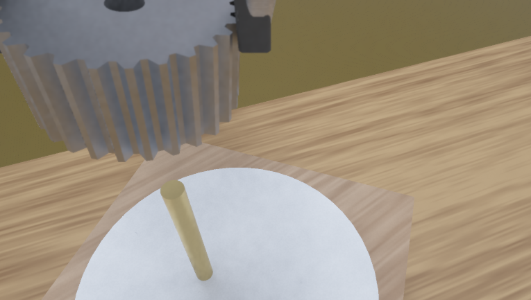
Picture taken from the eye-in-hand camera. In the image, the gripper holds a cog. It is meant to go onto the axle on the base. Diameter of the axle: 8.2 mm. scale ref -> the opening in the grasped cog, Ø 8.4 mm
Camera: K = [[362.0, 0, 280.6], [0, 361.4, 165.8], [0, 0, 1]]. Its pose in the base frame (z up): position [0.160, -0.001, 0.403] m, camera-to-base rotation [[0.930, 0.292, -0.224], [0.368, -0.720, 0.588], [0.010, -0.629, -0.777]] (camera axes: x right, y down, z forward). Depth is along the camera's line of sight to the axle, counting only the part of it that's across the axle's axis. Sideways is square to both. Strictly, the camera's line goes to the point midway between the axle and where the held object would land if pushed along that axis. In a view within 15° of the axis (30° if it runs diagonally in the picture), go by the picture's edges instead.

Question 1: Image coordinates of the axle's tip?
(172, 189)
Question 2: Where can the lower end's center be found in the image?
(143, 92)
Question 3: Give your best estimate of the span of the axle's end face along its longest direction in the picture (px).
25
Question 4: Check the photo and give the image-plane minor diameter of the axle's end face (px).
19
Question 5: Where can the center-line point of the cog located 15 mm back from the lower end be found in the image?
(132, 40)
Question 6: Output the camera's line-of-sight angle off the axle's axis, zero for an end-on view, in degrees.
38
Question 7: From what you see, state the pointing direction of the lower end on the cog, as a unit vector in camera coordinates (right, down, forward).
[-0.11, 0.67, 0.74]
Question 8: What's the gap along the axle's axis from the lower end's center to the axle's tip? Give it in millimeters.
39 mm
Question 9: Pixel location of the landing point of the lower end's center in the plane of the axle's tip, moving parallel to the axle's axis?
(174, 179)
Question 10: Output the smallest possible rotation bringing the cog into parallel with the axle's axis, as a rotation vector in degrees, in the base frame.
[5, -4, 0]
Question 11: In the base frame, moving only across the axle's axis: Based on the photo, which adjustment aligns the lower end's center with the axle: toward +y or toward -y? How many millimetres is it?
4 mm -y
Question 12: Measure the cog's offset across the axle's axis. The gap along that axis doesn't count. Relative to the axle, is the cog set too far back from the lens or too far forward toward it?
Too far back from the lens, 4 mm.
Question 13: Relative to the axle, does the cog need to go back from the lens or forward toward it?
Forward toward the lens, 4 mm.
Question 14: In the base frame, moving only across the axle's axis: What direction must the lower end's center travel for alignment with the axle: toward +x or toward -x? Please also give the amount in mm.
2 mm +x
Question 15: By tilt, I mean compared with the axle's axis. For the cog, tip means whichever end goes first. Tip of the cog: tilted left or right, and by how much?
Left by 7°
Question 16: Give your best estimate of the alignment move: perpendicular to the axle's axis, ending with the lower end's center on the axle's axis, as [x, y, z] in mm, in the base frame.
[1.5, -4.0, 0.0]
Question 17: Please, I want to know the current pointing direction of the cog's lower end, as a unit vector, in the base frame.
[-0.08, -0.09, -0.99]
